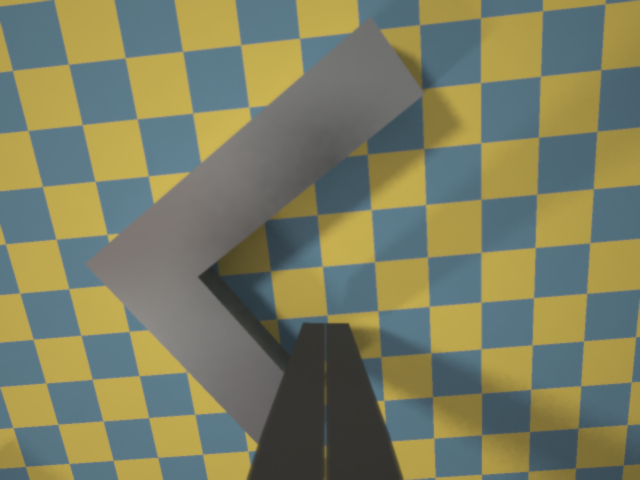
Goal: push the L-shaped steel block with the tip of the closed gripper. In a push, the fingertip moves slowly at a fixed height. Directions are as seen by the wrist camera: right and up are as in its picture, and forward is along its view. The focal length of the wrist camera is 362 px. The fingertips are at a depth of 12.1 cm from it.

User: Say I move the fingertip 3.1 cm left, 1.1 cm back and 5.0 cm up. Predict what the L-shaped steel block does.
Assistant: It slides, and turns counterclockwise by about 5° (seen from above).
